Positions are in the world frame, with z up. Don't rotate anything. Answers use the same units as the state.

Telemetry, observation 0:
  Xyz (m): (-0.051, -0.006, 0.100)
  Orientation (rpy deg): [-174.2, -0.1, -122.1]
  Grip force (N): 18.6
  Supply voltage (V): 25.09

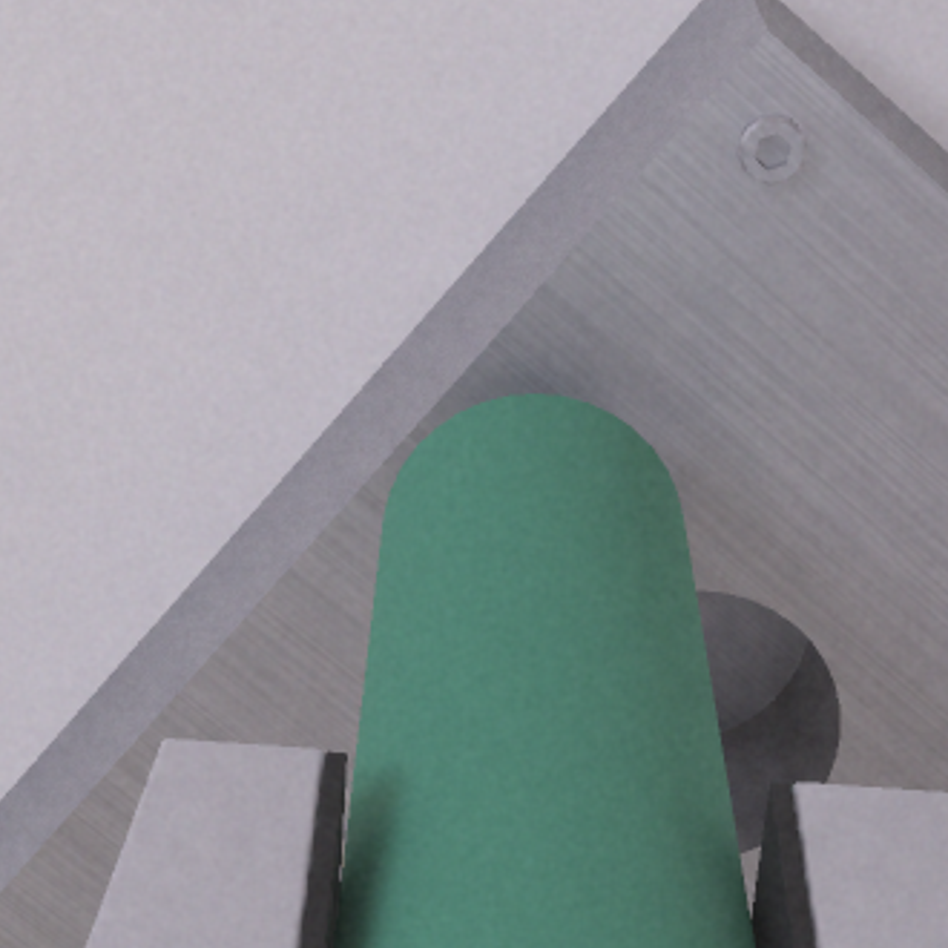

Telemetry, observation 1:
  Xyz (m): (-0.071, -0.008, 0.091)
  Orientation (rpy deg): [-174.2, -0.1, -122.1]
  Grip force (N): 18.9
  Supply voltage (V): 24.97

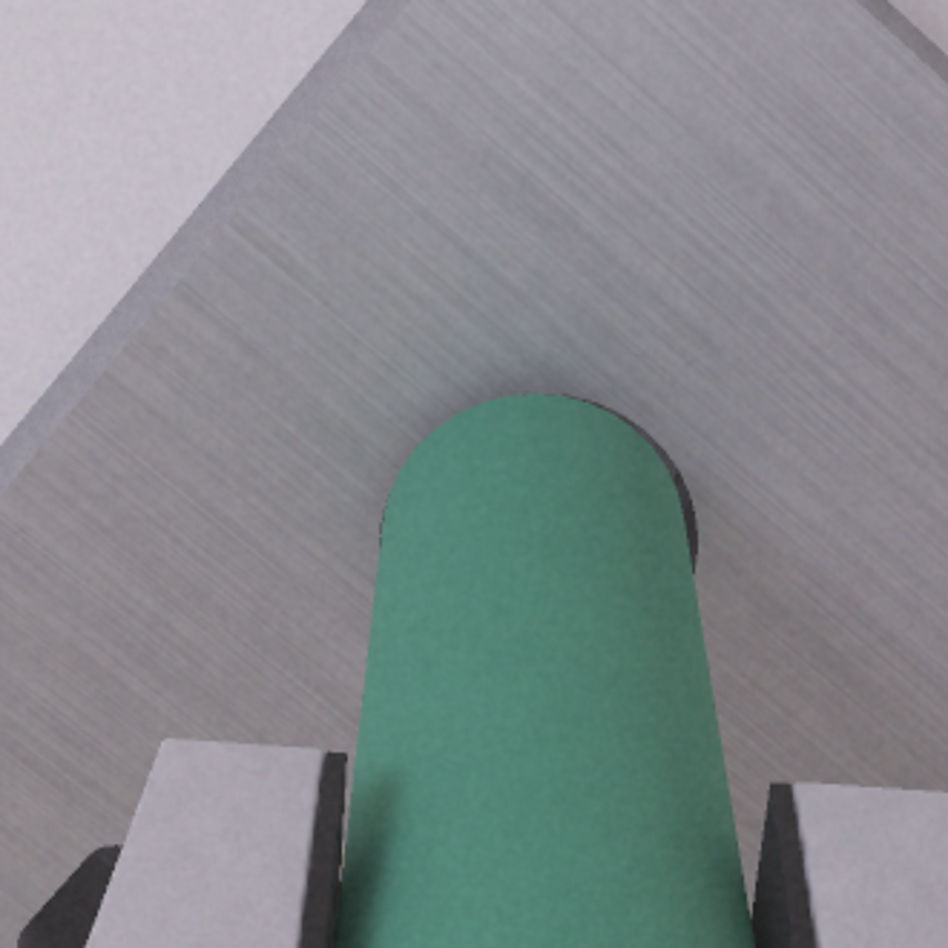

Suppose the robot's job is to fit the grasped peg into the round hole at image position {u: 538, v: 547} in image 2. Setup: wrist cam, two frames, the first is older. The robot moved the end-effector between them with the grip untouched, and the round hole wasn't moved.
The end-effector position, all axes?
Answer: (-0.071, -0.008, 0.091)
